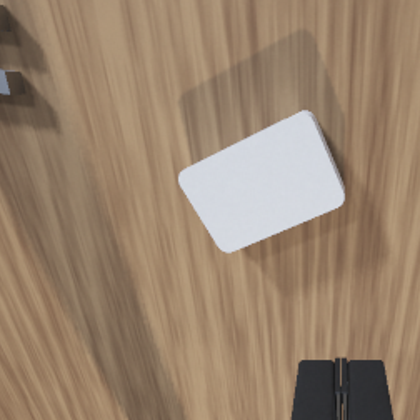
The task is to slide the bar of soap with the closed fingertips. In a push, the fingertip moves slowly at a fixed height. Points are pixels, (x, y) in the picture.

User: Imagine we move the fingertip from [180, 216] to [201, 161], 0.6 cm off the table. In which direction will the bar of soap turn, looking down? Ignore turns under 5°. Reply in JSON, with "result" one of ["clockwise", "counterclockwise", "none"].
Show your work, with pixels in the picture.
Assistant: In the picture, it goes mostly up.
The center of mass is at [265, 184].
The push's line passes left of the center of mass.
Pushing up, left of the center of mass, turns it clockwise.
Answer: {"result": "clockwise"}
